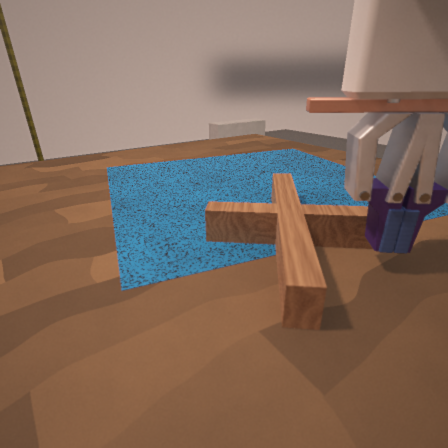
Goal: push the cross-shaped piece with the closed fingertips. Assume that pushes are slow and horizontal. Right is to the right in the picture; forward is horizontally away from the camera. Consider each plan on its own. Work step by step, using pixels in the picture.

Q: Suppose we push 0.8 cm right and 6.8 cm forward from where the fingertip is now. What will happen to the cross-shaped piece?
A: Center of mass: (288, 224)
Path: (386, 243) to (352, 199)
Looking along the push, its line passes 5.2 cm right of the center of mass.
Pushing on the right turns it counterclockwise.
Answer: It slides, and turns counterclockwise by about 40° (seen from above).

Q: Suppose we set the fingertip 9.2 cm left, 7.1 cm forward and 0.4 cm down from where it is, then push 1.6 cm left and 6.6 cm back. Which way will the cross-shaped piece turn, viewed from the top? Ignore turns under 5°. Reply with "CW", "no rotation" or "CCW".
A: Center of mass: (288, 224)
Path: (222, 204) to (195, 247)
Looking along the push, its line passes 5.1 cm right of the center of mass.
Pushing on the right turns it counterclockwise.
Answer: CCW
